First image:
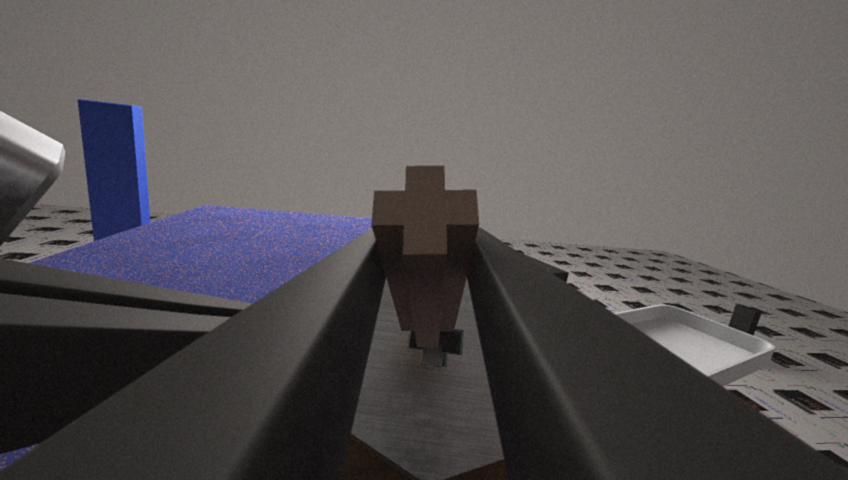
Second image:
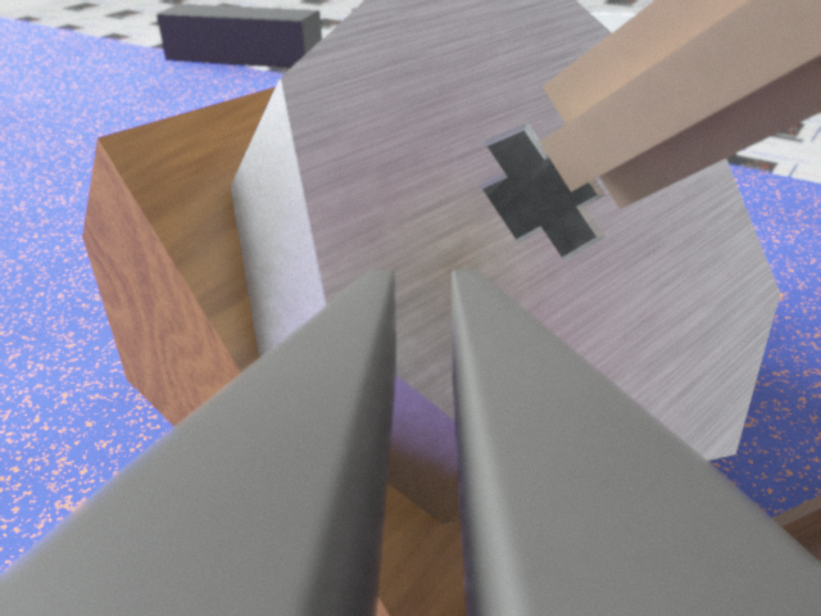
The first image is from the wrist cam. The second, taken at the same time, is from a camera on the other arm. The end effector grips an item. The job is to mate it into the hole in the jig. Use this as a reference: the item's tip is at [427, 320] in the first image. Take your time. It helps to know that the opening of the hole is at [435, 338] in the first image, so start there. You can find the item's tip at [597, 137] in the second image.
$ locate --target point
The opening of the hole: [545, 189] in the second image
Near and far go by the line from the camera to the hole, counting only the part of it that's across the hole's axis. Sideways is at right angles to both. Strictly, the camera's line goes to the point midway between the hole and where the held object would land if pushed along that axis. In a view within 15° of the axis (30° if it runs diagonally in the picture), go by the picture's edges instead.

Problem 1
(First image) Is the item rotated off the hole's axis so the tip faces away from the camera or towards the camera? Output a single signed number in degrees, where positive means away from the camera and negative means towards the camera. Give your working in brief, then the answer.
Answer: If it were straight, the item would be seen about 24° from end-on
It's seen about 16° from end-on
Its rear end leans 24 - 16 = 8° towards the camera, so its tip points away from the camera
Answer: +8

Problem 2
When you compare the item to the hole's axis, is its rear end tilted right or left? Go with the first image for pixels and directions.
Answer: left

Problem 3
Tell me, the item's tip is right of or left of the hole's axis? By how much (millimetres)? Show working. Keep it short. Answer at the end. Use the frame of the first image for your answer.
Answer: Tip at [427, 320], hole at [435, 338]
Gap along the axis ≈ 20.6 mm
Pushed straight in, it lands at [425, 337]
Its miss has a component of 10.2 px left
Scale that way ≈ 1.98 px/mm
Offset = 10.2 / 1.98 = 5.2 mm
Answer: left, 5.2 mm

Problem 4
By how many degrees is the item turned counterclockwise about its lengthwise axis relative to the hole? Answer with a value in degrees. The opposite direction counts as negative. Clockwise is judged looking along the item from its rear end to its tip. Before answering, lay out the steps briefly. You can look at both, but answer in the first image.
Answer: Across its tip, its midline runs from [401, 320] to [453, 320]
Matched to the hole, that would run from [402, 317] to [453, 323]
So it's rolled about 6° counterclockwise
Answer: +6
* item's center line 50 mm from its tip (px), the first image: [426, 279]
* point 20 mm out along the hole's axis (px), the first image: [438, 322]
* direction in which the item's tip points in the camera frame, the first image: [0.03, 0.46, 0.89]
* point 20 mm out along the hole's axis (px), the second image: [612, 131]
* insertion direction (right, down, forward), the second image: [-0.43, 0.37, 0.82]
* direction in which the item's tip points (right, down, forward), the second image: [-0.47, 0.23, 0.85]
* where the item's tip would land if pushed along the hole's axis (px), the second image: [528, 197]
